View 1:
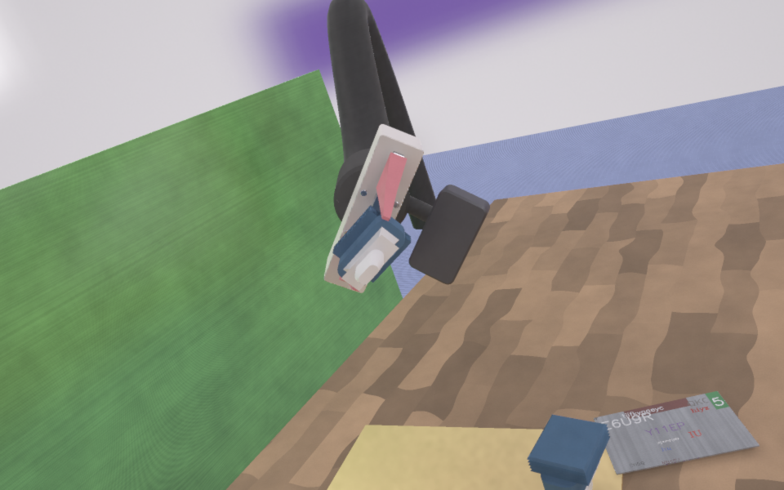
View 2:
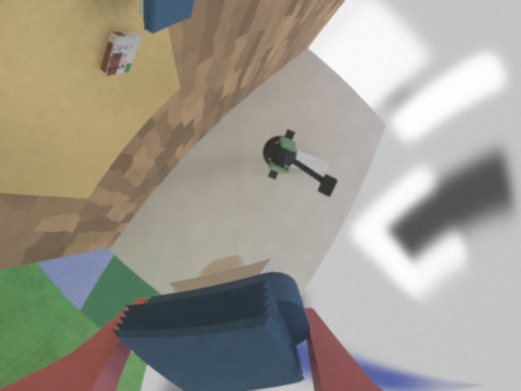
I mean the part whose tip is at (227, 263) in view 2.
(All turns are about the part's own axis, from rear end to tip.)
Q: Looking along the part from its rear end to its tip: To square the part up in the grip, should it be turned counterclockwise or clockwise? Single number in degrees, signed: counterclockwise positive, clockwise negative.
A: -18

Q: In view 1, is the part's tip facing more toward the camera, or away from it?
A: Toward
